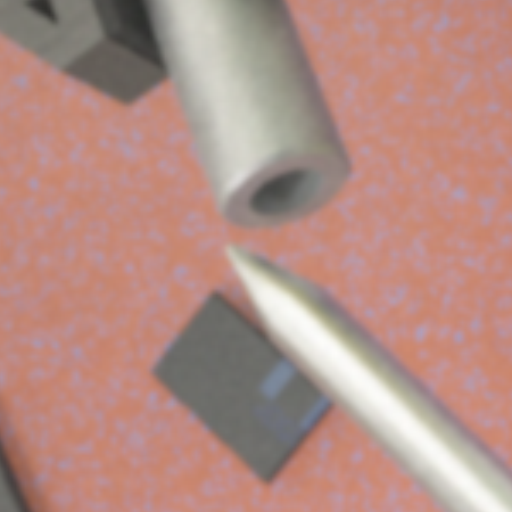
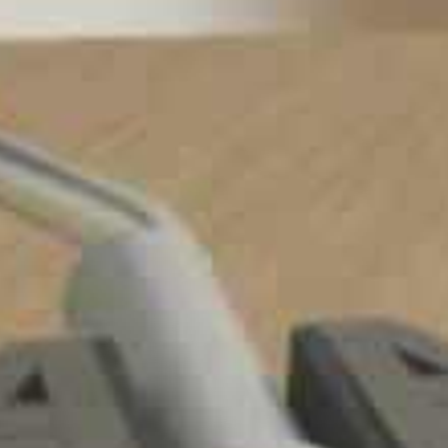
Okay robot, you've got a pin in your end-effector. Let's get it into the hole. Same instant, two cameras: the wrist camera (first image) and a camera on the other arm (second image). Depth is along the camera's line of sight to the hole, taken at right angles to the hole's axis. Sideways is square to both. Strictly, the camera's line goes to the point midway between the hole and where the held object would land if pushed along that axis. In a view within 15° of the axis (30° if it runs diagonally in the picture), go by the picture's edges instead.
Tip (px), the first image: x=229, y=247
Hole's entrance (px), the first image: x=287, y=192
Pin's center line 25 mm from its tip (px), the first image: x=474, y=486
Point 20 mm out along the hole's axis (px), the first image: x=385, y=443
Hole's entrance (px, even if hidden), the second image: x=135, y=295
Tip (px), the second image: x=210, y=269
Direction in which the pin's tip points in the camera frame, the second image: [0.38, 0.19, -0.91]
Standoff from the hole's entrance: 1.6 mm
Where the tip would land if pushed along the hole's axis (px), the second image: x=216, y=280
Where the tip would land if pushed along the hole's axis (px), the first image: x=223, y=228

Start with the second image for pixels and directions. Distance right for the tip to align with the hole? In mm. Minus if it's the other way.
-4.8

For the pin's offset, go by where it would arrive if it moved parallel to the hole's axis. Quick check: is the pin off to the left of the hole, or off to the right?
It's off to the right.

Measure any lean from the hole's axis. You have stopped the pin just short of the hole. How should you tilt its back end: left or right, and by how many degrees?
Right, 21°

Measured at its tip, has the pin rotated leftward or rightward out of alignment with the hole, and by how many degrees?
Rightward, 21°
